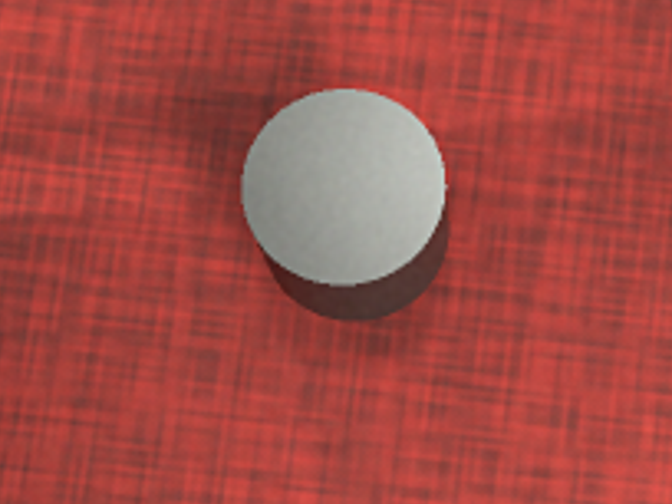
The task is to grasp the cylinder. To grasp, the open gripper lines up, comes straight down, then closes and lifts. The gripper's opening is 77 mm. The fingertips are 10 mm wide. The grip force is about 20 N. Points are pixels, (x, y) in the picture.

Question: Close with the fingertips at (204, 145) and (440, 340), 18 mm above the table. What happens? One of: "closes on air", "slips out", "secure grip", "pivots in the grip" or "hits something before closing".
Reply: secure grip
